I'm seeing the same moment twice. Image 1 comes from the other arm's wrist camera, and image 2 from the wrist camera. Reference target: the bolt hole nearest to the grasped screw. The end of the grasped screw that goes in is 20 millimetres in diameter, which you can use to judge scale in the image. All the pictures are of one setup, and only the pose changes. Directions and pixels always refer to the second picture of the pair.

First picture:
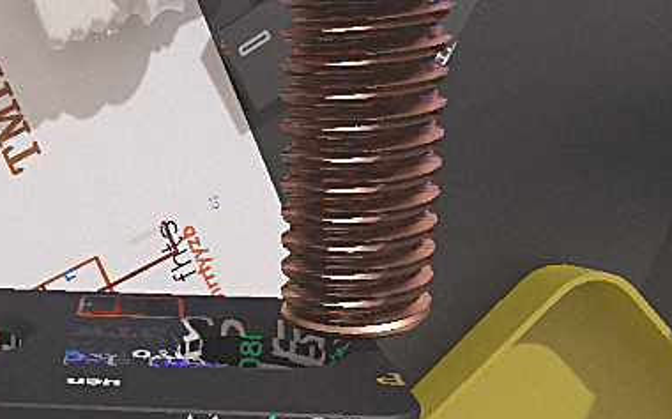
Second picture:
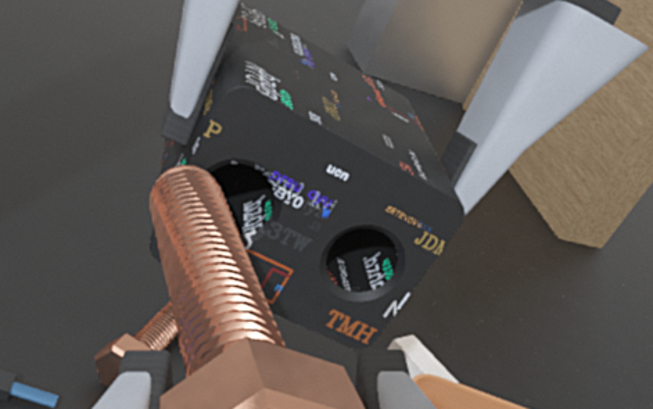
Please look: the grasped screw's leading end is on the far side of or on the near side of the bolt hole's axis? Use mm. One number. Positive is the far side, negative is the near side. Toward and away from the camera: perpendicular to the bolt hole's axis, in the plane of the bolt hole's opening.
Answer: -2
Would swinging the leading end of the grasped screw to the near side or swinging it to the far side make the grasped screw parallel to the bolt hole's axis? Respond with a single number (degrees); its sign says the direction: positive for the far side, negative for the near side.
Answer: -4

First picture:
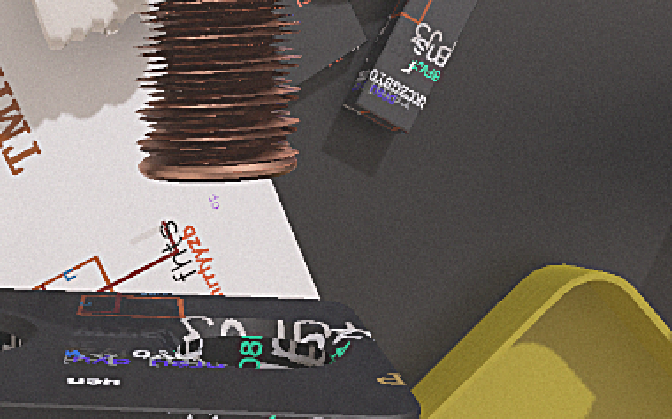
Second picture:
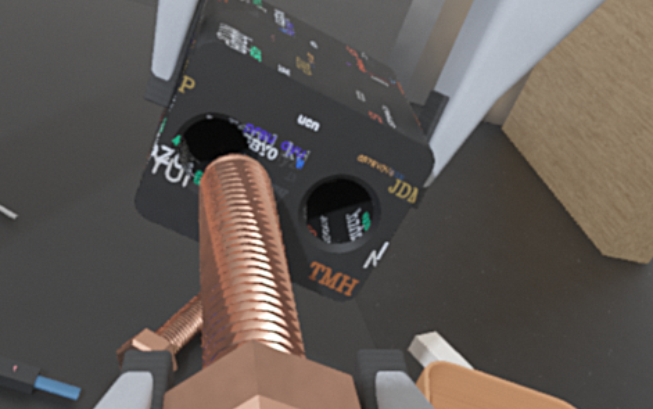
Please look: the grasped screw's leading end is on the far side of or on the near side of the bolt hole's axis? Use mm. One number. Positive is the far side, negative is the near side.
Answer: +1
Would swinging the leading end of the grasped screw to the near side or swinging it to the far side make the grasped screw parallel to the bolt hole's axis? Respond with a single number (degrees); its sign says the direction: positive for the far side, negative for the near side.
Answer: 0
